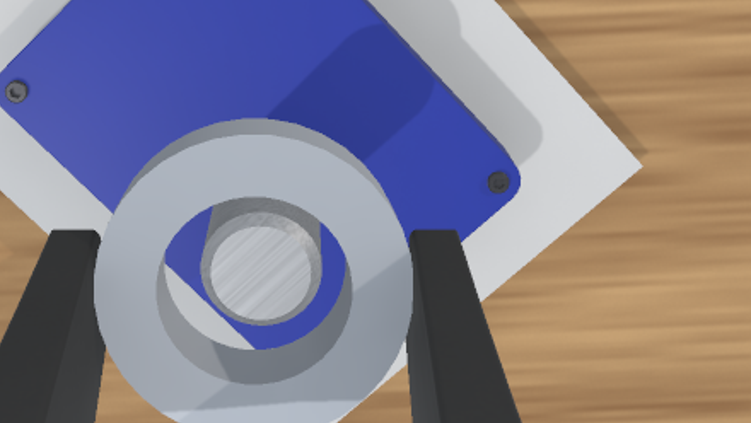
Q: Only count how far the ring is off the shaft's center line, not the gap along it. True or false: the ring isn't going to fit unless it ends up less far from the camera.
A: False
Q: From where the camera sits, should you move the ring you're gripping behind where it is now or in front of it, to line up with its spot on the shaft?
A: Behind
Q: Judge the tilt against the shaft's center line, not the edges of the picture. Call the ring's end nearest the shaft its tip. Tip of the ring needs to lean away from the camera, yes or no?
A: No
